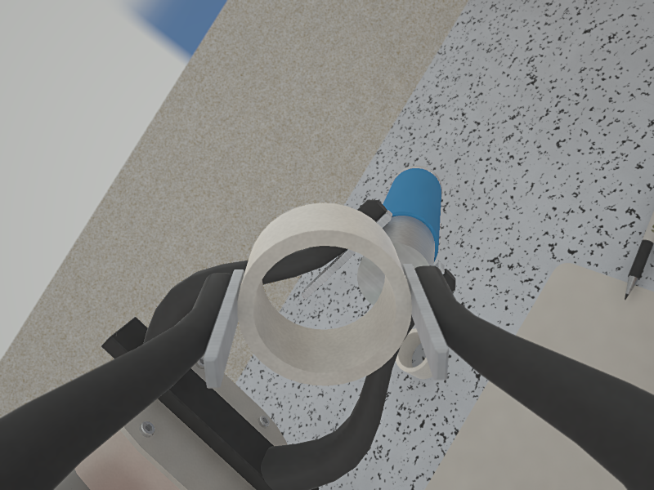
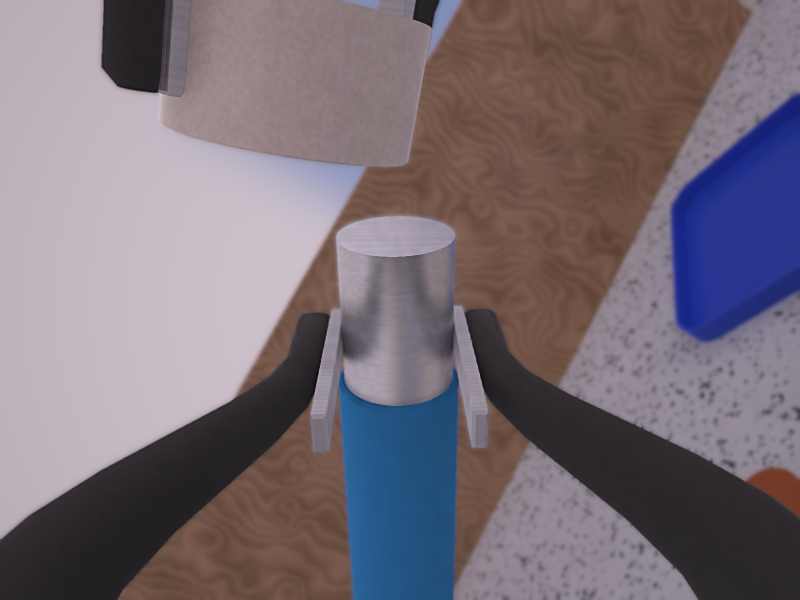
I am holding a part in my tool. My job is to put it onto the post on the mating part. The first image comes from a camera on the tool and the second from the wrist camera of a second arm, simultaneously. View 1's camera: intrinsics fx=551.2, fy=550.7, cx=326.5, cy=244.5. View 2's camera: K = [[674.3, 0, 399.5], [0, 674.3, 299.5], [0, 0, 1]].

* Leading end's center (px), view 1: (323, 275)
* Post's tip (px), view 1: (394, 278)
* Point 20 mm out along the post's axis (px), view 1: (386, 309)
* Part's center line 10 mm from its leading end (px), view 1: (324, 293)
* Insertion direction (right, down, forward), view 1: [0.21, -0.31, 0.93]
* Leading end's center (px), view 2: (287, 141)
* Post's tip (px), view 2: (395, 234)
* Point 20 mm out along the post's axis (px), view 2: (392, 113)
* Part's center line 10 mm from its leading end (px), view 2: (296, 71)
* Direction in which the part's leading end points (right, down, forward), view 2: [-0.17, 0.94, 0.31]
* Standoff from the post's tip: 17.3 mm
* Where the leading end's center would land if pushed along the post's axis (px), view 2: (297, 249)
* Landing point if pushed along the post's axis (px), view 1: (337, 252)
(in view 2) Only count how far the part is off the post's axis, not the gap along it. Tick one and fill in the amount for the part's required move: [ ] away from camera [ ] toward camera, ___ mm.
Away from camera, 4.9 mm
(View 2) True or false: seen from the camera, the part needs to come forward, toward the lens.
False
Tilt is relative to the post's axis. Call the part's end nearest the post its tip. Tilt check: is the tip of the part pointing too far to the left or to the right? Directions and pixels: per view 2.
left
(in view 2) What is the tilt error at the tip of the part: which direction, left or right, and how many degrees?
Left, 11.6°
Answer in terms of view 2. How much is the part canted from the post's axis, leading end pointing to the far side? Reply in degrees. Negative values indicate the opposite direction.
-6.3
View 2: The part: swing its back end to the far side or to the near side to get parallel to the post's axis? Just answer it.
Near side
